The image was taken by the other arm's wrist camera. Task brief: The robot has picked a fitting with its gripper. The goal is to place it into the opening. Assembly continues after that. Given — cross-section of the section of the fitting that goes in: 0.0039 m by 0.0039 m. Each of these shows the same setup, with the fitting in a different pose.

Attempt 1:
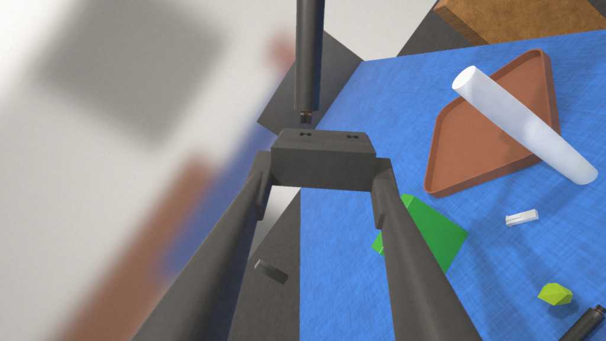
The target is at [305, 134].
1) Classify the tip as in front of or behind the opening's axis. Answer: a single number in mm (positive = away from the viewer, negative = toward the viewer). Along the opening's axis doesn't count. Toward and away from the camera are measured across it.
0.0
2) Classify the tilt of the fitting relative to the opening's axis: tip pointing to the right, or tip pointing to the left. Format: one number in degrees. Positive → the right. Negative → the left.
0
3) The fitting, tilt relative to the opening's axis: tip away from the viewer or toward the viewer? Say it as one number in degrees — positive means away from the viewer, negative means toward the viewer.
0
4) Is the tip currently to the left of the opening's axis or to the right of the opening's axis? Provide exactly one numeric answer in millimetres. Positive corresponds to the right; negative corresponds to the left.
0.0
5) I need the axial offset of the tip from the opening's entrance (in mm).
4.3

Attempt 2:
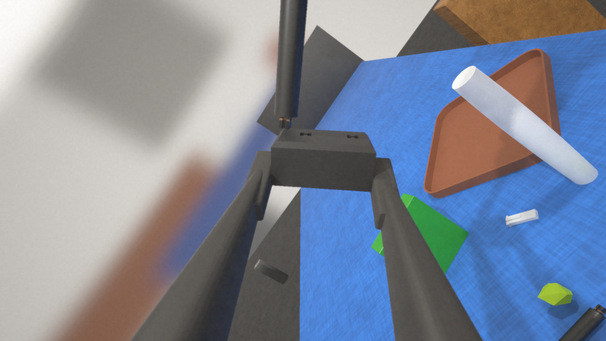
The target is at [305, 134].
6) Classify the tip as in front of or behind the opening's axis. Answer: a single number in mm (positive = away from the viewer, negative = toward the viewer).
5.2
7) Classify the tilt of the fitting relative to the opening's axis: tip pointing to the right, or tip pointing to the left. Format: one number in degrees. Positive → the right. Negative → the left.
-3
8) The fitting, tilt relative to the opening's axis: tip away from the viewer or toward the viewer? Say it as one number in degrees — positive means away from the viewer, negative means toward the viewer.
0
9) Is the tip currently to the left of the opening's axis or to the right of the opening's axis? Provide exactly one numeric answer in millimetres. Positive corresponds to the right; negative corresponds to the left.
-7.9
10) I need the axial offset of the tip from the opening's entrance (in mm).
0.9

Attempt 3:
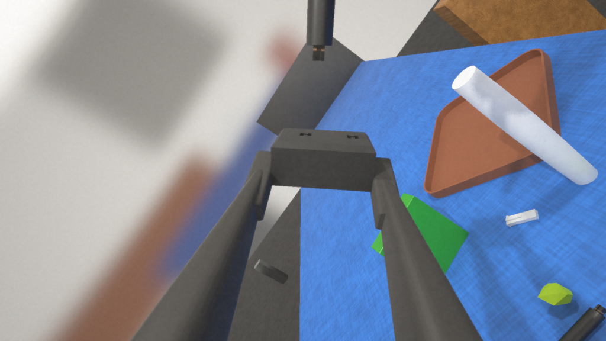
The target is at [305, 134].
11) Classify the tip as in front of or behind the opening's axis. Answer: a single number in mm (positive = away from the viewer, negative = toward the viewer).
3.2
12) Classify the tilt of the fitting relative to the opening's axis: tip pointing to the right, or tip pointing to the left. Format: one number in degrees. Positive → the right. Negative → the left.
0
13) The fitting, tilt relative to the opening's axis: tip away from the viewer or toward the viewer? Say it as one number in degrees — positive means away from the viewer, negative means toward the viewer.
0
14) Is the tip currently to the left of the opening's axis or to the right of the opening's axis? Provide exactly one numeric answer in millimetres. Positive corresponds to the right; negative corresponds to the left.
3.4
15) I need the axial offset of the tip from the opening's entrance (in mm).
25.7

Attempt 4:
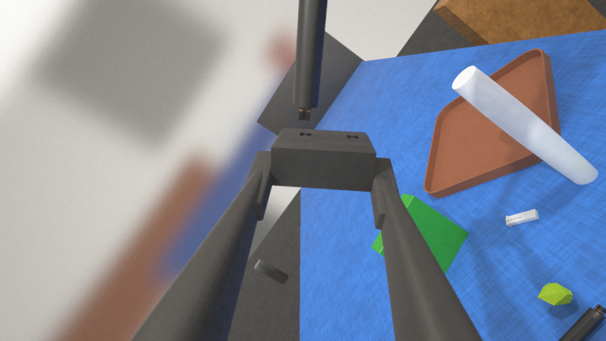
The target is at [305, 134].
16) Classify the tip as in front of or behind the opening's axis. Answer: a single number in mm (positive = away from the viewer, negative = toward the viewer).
-0.8
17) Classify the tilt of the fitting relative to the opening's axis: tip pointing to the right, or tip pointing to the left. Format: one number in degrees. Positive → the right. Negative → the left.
-2
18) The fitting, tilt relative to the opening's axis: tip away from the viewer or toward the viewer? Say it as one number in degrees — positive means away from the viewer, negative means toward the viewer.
0
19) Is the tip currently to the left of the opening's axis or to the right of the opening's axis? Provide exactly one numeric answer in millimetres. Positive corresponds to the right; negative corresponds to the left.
-0.7
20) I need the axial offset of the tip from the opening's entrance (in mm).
5.7

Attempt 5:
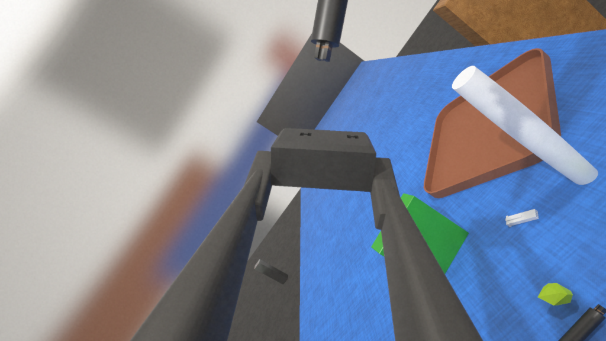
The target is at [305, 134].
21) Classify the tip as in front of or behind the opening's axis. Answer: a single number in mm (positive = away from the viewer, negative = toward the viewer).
-7.9
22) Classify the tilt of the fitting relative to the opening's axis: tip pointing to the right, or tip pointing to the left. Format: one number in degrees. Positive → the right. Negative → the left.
-8
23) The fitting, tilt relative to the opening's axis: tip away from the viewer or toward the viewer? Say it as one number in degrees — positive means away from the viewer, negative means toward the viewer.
-11
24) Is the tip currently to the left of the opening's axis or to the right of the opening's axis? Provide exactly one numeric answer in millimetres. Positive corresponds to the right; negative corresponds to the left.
4.3
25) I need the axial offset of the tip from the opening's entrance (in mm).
26.2
